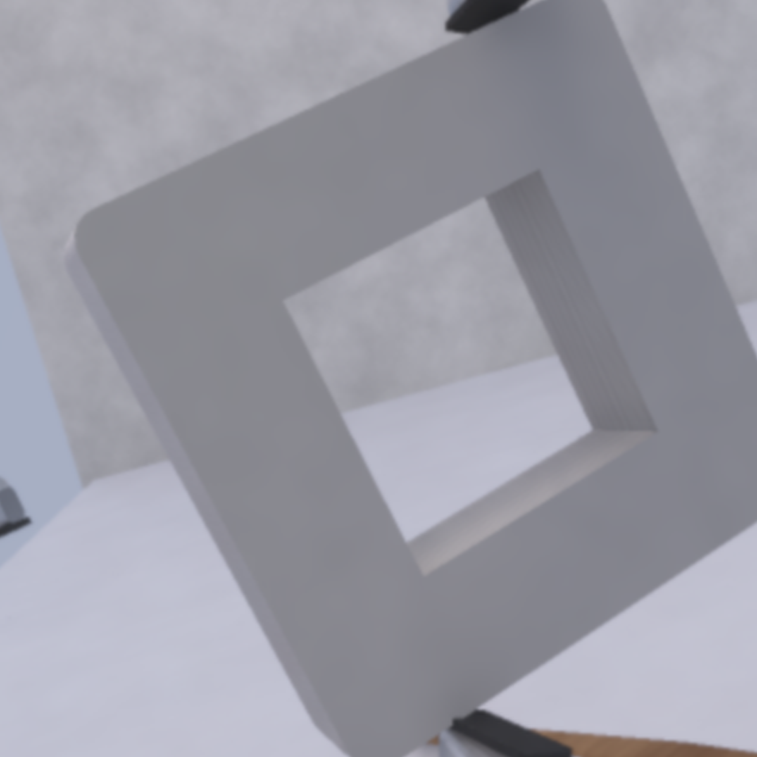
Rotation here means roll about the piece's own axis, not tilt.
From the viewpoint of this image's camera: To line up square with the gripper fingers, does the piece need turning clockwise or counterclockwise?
Clockwise

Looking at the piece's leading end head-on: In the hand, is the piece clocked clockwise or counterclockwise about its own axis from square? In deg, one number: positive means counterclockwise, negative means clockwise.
-30

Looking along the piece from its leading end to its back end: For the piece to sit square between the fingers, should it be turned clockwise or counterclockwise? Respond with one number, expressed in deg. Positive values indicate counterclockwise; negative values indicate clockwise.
30
